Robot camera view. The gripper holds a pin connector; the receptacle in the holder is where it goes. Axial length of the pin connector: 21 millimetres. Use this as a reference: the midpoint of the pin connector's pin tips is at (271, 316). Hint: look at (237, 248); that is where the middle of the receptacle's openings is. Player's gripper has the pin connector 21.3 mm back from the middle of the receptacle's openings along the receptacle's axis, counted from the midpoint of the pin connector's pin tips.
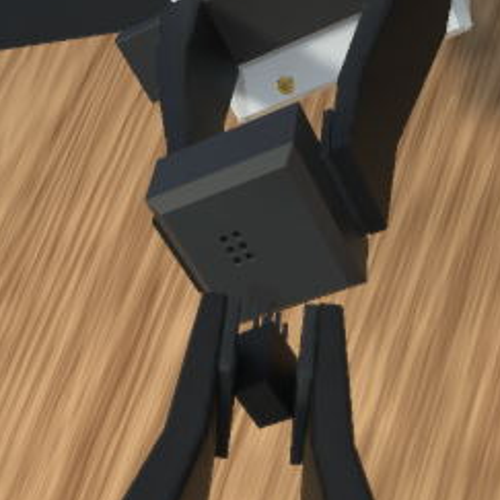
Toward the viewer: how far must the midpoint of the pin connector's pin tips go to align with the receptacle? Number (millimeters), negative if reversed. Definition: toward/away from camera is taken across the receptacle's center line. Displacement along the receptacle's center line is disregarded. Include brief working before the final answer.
Tip at (271, 316), receptacle at (237, 248)
Gap along the axis ≈ 21.3 mm
Pushed straight in, it lands at (282, 239)
Its miss has a component of 16.8 px toward the viewer
Scale that way ≈ 4.56 px/mm
Offset = 16.8 / 4.56 = 3.7 mm
Answer: -3.7

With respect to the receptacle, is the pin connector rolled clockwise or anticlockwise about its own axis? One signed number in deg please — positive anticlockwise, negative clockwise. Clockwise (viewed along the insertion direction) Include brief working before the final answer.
Across its tip, its midline runs from (263, 319) to (280, 313)
Matched to the receptacle, that would run from (262, 319) to (280, 313)
So it's rolled about 1° anticlockwise
Answer: 1

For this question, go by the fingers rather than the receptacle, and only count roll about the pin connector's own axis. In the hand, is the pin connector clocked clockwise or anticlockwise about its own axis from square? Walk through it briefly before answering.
Across its tip, its midline runs from (263, 319) to (280, 313)
Square in the fingers, that would run from (261, 315) to (281, 317)
So it's rolled about 32° anticlockwise
Answer: Anticlockwise

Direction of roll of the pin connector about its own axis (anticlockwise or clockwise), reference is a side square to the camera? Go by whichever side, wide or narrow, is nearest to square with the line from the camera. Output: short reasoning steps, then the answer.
Across its tip, its midline runs from (263, 319) to (280, 313)
Square to the camera, that would run from (261, 315) to (281, 317)
So it's rolled about 32° anticlockwise
Answer: Anticlockwise
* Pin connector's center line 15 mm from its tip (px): (265, 378)
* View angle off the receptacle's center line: 37 deg
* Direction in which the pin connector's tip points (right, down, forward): [0.04, -0.74, 0.67]
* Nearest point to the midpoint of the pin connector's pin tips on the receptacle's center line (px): (222, 324)
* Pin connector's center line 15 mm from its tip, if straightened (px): (262, 378)
